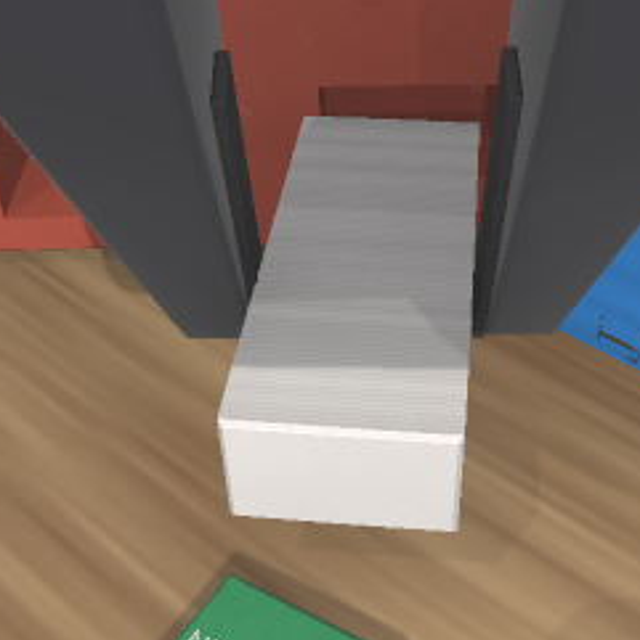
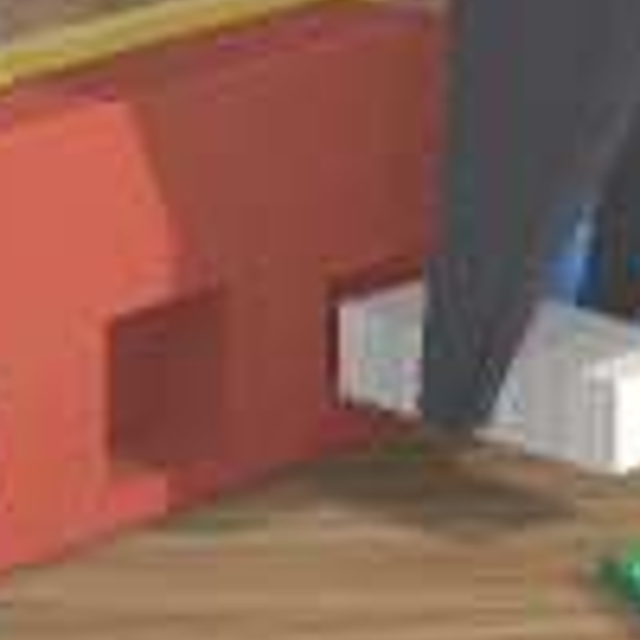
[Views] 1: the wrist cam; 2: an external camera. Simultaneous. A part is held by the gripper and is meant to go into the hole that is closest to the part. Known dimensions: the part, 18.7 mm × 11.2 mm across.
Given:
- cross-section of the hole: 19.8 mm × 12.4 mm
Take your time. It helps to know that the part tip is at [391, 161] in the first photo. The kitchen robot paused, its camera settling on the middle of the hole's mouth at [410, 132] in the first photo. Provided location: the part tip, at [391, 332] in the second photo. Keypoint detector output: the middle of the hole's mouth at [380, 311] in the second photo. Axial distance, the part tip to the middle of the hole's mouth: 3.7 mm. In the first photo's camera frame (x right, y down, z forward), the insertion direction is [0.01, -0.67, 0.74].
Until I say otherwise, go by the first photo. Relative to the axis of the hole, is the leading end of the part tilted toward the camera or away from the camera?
away

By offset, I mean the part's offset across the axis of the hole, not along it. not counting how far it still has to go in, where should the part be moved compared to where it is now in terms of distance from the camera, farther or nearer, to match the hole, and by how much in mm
nearer, 1.2 mm

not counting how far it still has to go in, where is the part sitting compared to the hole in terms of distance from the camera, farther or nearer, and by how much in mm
farther, 1.2 mm

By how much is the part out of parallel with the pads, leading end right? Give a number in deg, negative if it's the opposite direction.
6

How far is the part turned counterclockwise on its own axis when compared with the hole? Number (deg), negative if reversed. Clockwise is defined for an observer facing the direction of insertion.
0
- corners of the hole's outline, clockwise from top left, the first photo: [318, 86], [501, 84], [496, 177], [323, 179]
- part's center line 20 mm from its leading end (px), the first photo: [374, 272]
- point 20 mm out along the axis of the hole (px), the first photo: [418, 243]
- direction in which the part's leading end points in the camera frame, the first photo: [0.12, -0.64, 0.76]
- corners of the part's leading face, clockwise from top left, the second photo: [338, 306], [443, 277], [444, 358], [339, 388]
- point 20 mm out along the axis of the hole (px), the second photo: [507, 345]
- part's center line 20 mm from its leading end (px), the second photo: [508, 365]
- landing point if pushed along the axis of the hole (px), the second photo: [368, 326]
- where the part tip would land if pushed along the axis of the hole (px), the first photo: [390, 143]
